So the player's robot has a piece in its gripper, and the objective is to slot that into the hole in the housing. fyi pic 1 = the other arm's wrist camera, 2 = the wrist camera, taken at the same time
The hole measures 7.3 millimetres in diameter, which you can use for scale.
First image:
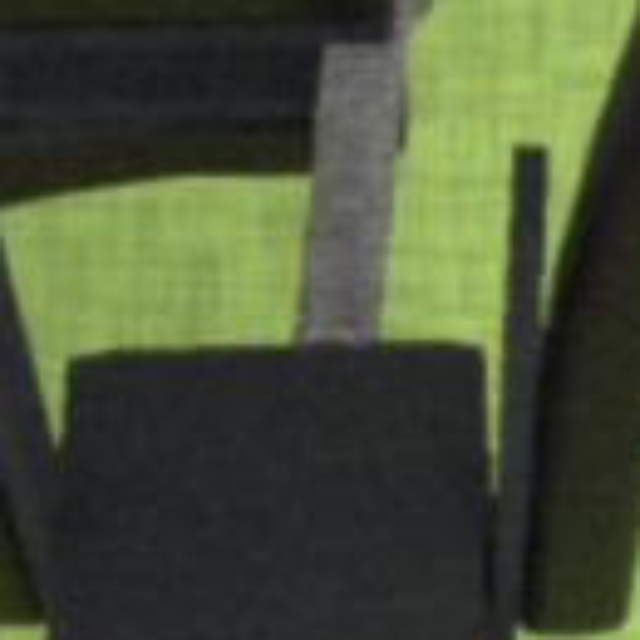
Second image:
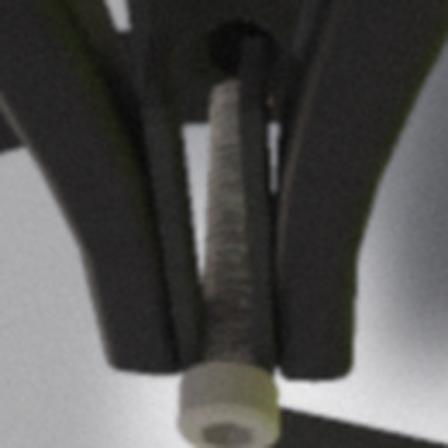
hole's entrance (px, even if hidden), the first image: [330, 424]
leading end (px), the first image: [333, 362]
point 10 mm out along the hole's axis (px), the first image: [334, 297]
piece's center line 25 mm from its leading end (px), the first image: [366, 57]
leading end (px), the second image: [241, 100]
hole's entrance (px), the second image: [241, 60]
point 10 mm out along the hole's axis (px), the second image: [237, 141]
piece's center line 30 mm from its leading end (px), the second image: [229, 374]
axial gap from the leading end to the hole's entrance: 5 mm
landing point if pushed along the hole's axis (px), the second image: [243, 60]
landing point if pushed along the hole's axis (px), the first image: [331, 426]
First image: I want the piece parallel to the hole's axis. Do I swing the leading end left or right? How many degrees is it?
right, 4°
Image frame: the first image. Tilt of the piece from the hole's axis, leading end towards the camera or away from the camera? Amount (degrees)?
0°
